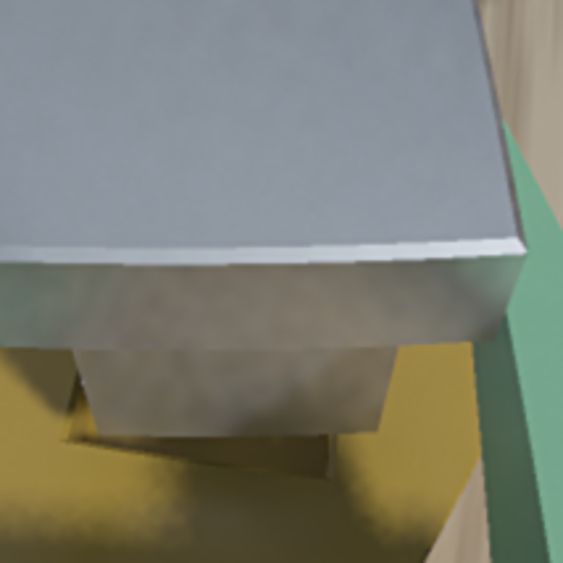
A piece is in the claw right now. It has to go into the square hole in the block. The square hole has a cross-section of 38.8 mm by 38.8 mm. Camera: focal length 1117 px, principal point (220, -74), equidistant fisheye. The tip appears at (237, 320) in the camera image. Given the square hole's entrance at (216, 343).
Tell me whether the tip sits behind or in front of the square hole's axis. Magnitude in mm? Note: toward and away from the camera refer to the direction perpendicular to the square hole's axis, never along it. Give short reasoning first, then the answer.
Tip at (237, 320), square hole at (216, 343)
Gap along the axis ≈ 13.7 mm
Pushed straight in, it lands at (238, 360)
Its miss has a component of 16.9 px toward the viewer
Scale that way ≈ 5.7 px/mm
Offset = 16.9 / 5.7 = 3.0 mm
Answer: in front, 3.0 mm
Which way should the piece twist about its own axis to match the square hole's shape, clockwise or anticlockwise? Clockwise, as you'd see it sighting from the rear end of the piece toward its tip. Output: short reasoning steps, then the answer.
Across its tip, its midline runs from (116, 320) to (359, 317)
Matched to the square hole, that would run from (118, 304) to (359, 333)
So it's rolled about 9° anticlockwise
Answer: clockwise
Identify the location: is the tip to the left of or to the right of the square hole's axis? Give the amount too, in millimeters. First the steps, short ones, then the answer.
Tip at (237, 320), square hole at (216, 343)
Gap along the axis ≈ 13.7 mm
Pushed straight in, it lands at (238, 360)
Its miss has a component of 21.7 px to the right
Scale that way ≈ 6.48 px/mm
Offset = 21.7 / 6.48 = 3.3 mm
Answer: right, 3.3 mm
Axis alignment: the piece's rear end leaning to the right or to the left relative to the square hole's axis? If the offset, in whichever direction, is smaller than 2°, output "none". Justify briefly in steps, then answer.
Tip at (237, 320)
50 mm back along its center line: (231, 106)
If it were straight, that would be at (236, 108)
The difference has a component of 4.3 px to the left
At about 9.23 px/mm, that's 4.3 / 9.23 = 0.5 mm
Its rear end leans asin(0.5 / 50) = 1° that way, so its tip points to the right
Answer: none
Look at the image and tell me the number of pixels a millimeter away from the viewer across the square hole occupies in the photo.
5.7
